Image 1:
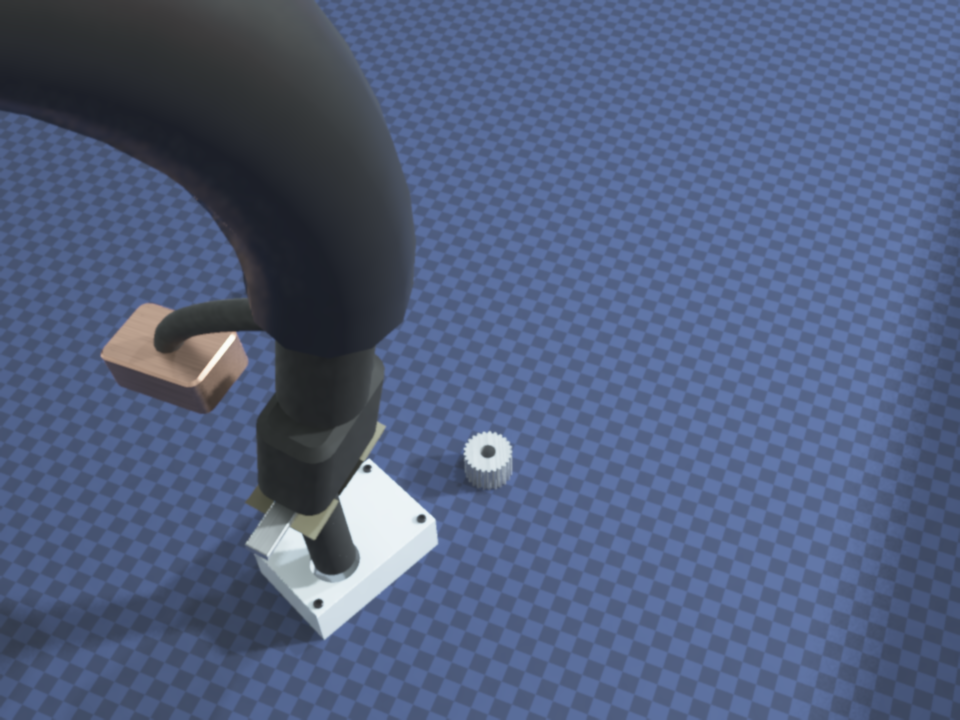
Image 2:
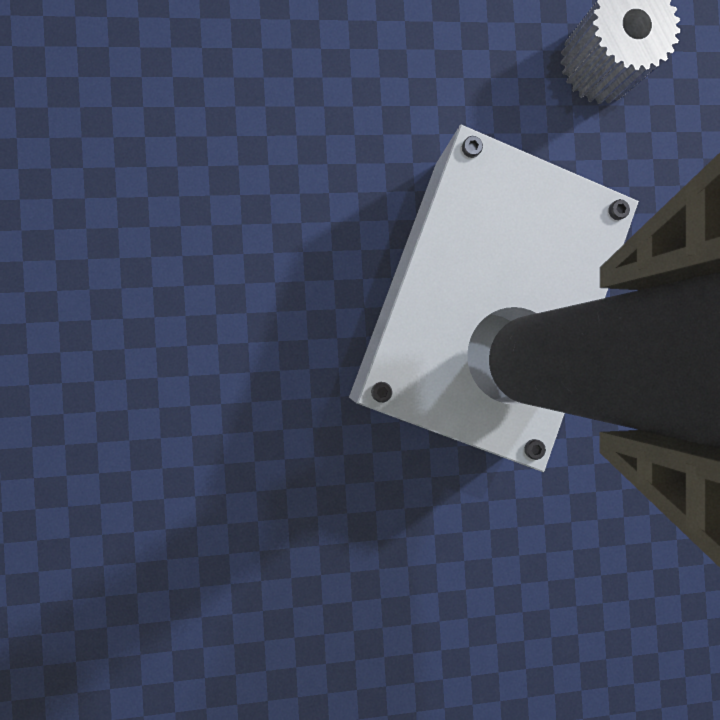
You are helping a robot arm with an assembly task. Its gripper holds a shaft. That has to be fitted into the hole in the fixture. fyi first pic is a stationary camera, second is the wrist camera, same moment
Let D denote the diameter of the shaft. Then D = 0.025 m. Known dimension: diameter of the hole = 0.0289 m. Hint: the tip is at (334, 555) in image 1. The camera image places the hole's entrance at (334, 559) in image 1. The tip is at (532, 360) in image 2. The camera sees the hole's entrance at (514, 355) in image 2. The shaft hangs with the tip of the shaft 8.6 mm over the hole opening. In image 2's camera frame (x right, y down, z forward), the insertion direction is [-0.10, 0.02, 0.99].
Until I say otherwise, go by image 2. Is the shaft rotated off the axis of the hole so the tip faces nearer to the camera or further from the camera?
further

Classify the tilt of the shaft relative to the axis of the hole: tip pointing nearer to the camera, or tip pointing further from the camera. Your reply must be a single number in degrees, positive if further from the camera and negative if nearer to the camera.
2

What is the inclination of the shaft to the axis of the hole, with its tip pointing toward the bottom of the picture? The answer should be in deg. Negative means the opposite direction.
-1

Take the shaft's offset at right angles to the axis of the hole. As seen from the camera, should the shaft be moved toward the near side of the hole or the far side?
near

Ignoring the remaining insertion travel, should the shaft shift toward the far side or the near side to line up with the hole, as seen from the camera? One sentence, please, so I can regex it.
It should shift toward the near side.

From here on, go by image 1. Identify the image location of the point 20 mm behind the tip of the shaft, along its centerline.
(327, 537)

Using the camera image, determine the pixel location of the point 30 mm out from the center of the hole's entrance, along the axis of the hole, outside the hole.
(327, 533)

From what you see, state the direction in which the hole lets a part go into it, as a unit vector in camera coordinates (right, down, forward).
[0.02, 0.63, 0.78]

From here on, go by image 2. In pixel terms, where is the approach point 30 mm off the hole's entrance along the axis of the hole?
(567, 352)

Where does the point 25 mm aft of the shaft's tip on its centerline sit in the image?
(577, 360)

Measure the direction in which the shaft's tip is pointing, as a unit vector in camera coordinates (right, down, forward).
[-0.06, 0.00, 1.00]

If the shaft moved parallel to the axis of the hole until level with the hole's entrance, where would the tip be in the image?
(519, 360)

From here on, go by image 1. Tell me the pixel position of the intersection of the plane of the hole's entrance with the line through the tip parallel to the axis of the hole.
(336, 562)

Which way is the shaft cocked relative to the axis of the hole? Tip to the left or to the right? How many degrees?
2 degrees right

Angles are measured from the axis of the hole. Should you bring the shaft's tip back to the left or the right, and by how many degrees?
The left, 2°
